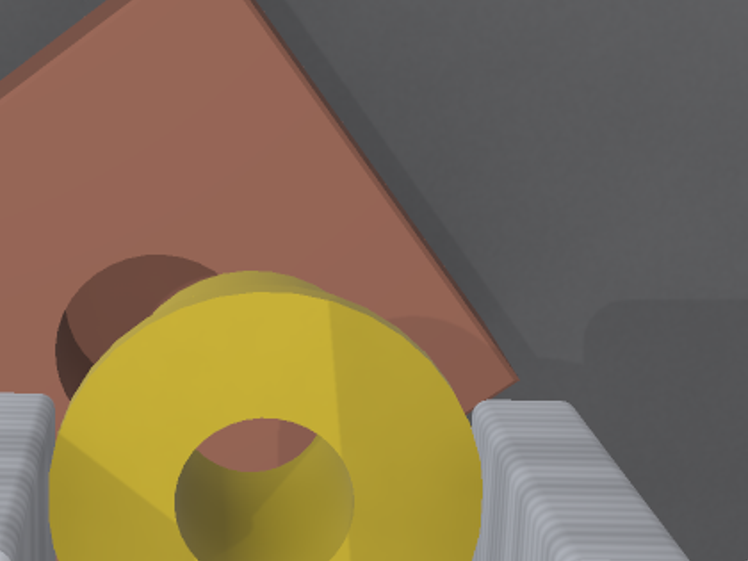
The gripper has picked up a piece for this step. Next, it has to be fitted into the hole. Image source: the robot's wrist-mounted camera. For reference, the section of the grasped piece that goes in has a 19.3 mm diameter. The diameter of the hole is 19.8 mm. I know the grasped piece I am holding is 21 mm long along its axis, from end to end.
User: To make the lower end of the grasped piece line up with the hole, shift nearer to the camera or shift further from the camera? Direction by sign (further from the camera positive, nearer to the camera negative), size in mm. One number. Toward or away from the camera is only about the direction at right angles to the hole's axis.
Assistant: +9.4
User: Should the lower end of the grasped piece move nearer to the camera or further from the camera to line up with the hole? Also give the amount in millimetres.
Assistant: Further, 9.4 mm
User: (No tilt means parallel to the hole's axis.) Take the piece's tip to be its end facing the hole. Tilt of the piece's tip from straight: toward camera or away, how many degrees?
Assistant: Away, 3°
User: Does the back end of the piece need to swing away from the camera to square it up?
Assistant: Yes
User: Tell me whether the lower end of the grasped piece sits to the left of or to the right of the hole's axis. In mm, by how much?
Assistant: Right, 7.5 mm
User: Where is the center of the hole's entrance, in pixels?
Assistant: (156, 353)
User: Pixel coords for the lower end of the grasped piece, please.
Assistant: (251, 401)
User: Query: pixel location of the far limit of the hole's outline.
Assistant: (163, 447)
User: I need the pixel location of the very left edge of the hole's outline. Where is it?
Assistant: (55, 359)
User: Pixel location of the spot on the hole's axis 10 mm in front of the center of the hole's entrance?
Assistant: (156, 387)
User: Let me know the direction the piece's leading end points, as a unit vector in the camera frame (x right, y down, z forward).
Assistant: [0.04, -0.26, 0.96]
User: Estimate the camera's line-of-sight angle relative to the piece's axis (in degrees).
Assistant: 17°
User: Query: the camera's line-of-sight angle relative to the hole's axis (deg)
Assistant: 18°
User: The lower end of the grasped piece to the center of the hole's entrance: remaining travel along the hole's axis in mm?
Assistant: 41.1 mm
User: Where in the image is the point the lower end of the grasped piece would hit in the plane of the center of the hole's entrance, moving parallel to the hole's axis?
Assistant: (229, 254)
